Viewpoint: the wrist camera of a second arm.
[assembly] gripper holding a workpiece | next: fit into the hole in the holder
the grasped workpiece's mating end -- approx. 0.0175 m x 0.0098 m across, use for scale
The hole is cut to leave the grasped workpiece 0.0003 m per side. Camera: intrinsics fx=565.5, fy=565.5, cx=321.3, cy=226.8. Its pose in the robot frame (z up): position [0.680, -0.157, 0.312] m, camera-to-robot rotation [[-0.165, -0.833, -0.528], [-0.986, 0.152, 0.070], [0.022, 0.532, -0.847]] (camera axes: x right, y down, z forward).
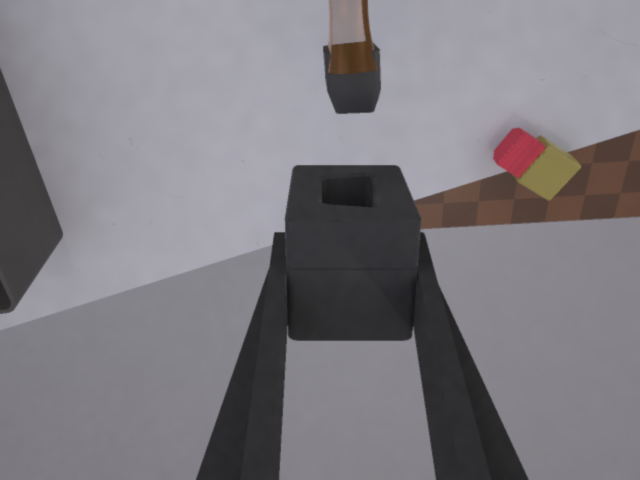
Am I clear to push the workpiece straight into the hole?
Not yet. Swing the workpiece's tail end 5° right, pivoting on its leading end. Shift the workpiece 8.4 mm to the near side. Then push it straight in.
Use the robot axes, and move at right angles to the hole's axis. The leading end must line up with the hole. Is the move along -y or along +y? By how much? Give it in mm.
+y, 0.8 mm
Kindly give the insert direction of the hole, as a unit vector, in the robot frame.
[-0.98, 0.17, 0.15]
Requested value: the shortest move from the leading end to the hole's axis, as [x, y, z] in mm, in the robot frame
[1.4, 0.8, 8.2]
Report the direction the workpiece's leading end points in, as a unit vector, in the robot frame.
[-0.99, 0.09, 0.15]
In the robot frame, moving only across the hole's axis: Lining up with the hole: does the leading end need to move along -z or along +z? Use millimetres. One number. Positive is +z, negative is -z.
8.2
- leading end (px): [353, 106]
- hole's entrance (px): [349, 188]
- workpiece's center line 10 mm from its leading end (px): [350, 53]
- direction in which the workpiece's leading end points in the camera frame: [0.08, 0.91, 0.40]
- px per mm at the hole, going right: 5.3
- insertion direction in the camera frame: [0.00, 0.92, 0.40]
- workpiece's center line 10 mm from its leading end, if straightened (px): [354, 52]
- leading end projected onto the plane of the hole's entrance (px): [351, 174]
